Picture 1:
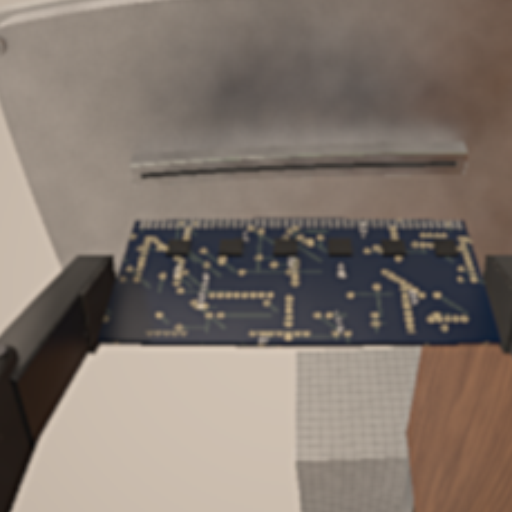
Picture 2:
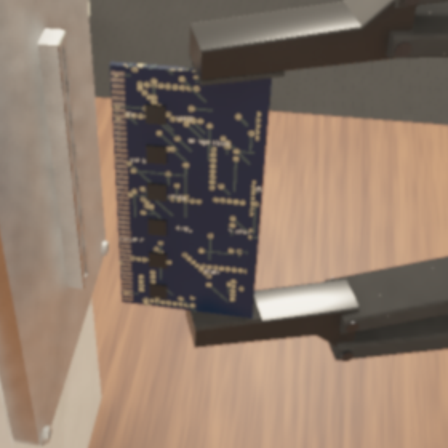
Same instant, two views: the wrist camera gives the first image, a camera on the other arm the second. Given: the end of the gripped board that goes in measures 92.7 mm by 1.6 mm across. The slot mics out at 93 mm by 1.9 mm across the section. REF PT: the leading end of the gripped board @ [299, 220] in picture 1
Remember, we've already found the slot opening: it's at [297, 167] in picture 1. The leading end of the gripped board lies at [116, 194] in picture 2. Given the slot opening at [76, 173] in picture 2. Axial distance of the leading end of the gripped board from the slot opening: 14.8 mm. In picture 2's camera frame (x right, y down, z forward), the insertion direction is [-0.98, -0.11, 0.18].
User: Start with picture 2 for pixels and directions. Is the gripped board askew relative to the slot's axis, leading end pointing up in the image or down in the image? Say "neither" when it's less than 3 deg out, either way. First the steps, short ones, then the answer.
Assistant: Leading end at [116, 194]
30 mm back along its center line: [213, 204]
If it were straight, that would be at [213, 204]
The difference has a component of 0.0 px up in the image
At about 3.3 px/mm, that's 0.0 / 3.3 = 0.0 mm
Its back end leans asin(0.0 / 30) = 0° that way
Answer: neither
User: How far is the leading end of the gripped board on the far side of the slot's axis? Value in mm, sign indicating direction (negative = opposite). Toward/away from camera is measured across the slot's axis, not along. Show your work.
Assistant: Picture 2: leading end at [116, 194], slot at [76, 173]
Picture 1: leading end at [299, 220], slot at [297, 167]
Let g be the gap along the axis, d the offset away from picture 2's camera, and s the offset downward in picture 2
s ≈ 5.3 mm
In picture 2 it looks 13.1 mm out along the axis: 0.97 g + 0.23 d = 13.1
In picture 1 it looks 14.6 mm out along the axis: 0.54 g - 0.66 d + 0.52 s = 14.6
Solving: g = 14.9 mm, d = -5.8 mm
Answer: -5.8
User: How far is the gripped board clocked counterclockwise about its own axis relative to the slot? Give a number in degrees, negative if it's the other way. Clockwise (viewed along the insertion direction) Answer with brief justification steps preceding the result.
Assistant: Across its leading end, its midline runs from [110, 70] to [121, 295]
Matched to the slot, that would run from [108, 74] to [122, 291]
So it's rolled about 3° clockwise
Answer: -3
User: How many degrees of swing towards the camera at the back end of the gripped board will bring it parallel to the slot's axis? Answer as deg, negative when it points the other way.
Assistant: 0
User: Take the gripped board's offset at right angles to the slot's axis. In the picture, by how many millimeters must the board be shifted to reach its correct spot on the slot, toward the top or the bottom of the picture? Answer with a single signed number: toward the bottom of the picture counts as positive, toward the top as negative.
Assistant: -5.3 mm
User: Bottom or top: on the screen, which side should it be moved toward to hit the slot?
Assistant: top
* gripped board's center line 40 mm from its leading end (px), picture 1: [299, 329]
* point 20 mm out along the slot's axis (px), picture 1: [297, 208]
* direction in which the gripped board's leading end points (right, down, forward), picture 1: [0.00, -0.71, 0.71]
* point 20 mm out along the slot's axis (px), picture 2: [137, 179]
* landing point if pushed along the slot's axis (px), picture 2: [70, 189]
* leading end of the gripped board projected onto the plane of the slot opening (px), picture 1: [299, 189]
